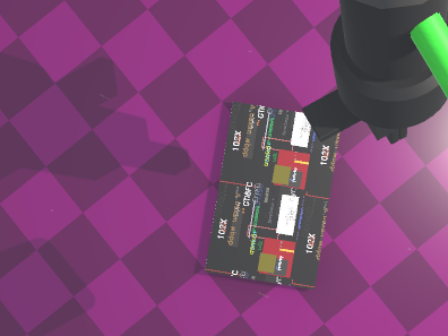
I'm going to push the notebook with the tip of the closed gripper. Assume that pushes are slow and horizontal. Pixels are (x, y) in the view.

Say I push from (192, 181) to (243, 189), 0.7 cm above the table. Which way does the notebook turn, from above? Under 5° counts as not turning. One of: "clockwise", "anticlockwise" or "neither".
neither
